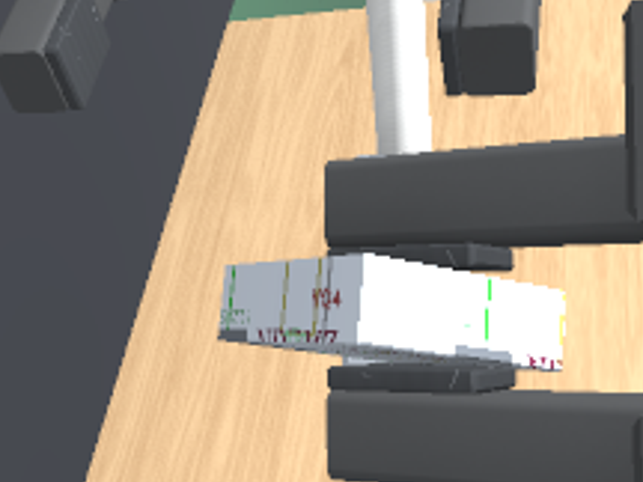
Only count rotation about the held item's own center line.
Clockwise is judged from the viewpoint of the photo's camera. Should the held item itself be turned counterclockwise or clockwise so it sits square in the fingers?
counterclockwise
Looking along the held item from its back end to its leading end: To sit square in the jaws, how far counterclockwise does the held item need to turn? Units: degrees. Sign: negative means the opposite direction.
7
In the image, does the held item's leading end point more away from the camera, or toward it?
away
